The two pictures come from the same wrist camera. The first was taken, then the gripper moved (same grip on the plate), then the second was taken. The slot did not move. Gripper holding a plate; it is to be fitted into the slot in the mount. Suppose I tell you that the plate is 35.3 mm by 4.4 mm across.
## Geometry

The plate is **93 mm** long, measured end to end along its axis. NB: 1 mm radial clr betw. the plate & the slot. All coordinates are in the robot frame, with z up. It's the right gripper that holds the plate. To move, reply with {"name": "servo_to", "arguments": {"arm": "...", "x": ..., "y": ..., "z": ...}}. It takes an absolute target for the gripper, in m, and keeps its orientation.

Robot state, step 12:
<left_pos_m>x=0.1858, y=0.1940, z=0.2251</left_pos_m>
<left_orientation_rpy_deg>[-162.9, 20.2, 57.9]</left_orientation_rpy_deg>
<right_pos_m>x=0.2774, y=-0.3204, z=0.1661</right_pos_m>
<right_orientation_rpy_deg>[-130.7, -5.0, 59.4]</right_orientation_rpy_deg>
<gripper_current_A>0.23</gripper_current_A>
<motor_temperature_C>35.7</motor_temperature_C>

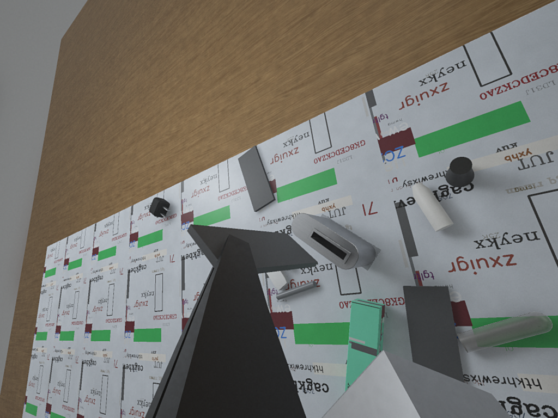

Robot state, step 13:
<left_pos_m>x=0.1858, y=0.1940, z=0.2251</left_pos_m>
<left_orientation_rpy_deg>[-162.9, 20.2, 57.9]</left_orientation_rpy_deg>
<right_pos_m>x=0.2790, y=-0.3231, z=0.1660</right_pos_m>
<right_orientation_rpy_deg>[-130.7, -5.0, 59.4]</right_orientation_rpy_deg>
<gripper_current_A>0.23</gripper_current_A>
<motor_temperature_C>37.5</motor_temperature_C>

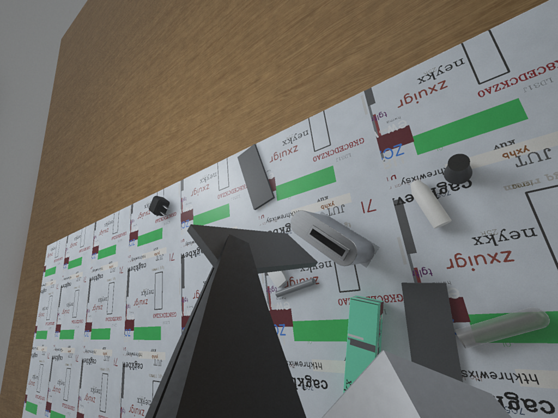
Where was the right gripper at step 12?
x=0.2774, y=-0.3204, z=0.1661

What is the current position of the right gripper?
x=0.2790, y=-0.3231, z=0.1660
